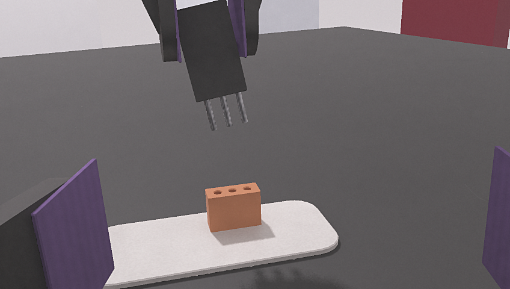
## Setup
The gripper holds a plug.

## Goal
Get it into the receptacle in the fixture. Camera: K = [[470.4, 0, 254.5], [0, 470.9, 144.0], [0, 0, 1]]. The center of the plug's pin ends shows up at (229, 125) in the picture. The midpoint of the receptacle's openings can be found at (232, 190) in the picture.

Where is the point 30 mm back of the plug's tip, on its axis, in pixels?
(206, 32)
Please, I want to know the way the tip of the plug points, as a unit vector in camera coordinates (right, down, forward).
[0.22, 0.92, 0.32]
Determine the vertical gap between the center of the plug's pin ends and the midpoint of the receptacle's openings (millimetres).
22.9 mm
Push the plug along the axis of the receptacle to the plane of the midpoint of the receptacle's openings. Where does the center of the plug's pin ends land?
(233, 190)
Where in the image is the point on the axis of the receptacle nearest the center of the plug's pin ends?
(229, 125)
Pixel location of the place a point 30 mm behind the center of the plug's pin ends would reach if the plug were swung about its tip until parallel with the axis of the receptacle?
(224, 30)
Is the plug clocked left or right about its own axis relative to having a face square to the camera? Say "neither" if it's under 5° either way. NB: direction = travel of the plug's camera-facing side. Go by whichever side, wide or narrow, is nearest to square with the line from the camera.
neither
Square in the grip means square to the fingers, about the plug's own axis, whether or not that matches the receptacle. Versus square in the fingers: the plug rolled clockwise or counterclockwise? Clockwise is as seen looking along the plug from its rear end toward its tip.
Clockwise
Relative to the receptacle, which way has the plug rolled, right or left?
Left
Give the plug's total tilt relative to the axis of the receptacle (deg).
11°
